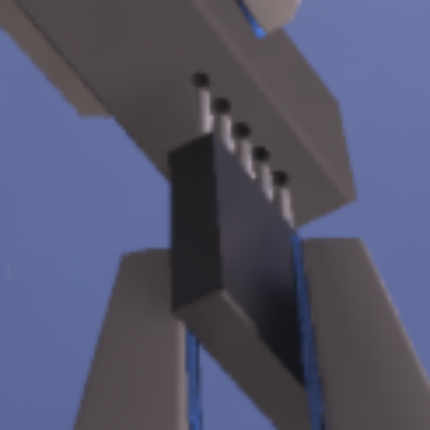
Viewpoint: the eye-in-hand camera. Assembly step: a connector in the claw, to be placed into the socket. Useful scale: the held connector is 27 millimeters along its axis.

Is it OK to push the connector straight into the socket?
Yes. It's lined up and straight, so push it straight in.
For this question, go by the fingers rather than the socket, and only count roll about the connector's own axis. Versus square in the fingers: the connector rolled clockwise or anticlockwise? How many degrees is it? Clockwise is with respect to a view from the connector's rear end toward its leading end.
28 degrees anticlockwise
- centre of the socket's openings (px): (239, 131)
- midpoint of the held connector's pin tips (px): (242, 146)
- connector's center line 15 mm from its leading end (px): (253, 263)
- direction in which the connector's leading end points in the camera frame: [0.03, -0.49, 0.87]
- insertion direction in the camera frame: [0.03, -0.49, 0.87]
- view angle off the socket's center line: 39 degrees
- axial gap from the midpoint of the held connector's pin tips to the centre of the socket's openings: 2 mm
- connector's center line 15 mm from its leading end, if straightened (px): (252, 263)
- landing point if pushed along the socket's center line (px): (240, 130)
